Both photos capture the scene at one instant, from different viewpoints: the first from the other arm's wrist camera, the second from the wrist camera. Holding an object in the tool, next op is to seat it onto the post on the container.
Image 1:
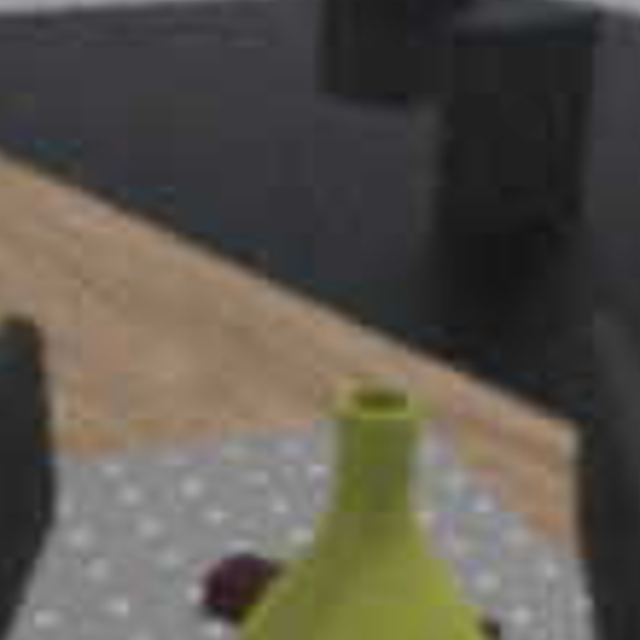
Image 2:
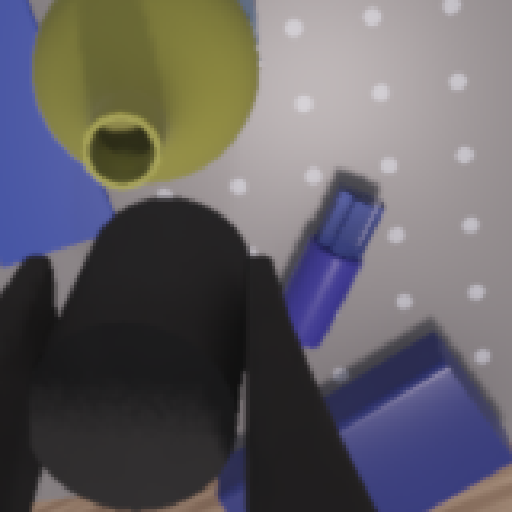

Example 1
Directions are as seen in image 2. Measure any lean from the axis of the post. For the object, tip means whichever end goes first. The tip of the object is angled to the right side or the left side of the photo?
It is angled to the right side.

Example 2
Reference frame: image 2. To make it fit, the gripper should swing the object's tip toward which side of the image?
Left

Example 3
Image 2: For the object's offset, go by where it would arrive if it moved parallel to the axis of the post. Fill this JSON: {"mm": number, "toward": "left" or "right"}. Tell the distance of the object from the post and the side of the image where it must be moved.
{"mm": 8.4, "toward": "left"}
